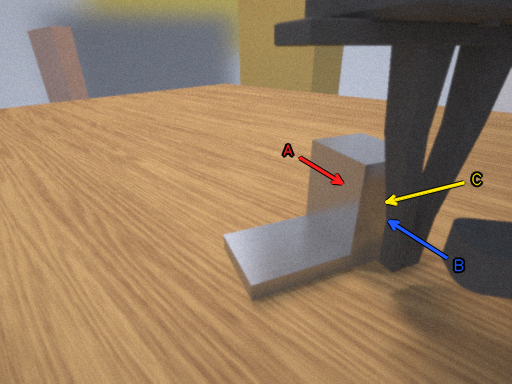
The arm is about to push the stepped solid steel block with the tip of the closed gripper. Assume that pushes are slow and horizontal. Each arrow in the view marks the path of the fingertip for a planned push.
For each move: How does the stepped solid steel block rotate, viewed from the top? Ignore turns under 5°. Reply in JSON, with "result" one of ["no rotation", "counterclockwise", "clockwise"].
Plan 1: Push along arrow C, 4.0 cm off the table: {"result": "clockwise"}
